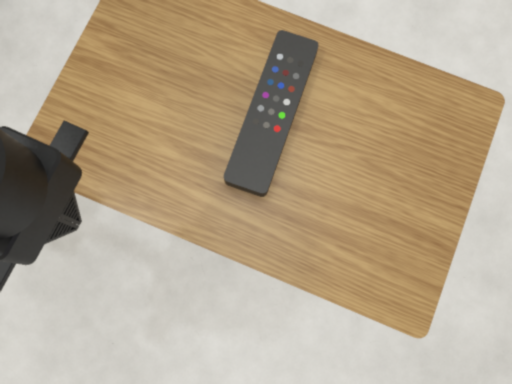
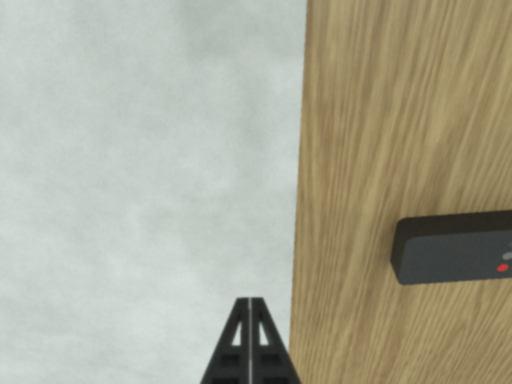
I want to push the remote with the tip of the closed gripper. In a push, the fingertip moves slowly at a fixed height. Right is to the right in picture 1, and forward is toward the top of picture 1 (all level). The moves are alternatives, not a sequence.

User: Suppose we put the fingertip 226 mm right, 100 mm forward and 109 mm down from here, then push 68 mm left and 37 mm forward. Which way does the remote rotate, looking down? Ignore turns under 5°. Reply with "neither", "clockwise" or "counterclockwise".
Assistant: clockwise

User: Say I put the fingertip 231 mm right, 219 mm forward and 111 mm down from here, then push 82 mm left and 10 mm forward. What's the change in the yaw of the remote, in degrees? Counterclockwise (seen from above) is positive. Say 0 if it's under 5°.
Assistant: 31

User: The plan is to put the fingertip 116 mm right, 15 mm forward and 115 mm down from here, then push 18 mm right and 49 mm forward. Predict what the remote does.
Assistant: It slides along with almost no turn.

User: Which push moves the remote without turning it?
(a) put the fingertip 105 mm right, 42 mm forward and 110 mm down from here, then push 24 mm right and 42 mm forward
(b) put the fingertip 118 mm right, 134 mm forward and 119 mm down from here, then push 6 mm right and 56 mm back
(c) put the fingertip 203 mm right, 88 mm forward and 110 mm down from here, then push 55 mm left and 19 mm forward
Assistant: (a)

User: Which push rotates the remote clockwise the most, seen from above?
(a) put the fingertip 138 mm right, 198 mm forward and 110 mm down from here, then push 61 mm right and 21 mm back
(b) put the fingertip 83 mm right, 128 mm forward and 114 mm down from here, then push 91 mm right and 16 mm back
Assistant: (a)

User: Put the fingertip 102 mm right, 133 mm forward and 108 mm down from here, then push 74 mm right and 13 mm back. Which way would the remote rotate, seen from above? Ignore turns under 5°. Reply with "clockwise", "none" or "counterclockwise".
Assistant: counterclockwise

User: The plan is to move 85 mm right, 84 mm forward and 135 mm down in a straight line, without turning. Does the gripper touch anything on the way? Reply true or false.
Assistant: true

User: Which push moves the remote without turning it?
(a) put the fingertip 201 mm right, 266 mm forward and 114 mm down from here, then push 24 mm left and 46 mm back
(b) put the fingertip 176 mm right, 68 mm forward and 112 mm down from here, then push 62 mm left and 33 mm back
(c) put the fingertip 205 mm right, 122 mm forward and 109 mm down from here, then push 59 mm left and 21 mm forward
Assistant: (a)

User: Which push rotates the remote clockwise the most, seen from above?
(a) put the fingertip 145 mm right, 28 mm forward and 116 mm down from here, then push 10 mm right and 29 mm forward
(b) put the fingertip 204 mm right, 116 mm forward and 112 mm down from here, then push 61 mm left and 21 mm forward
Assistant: (b)
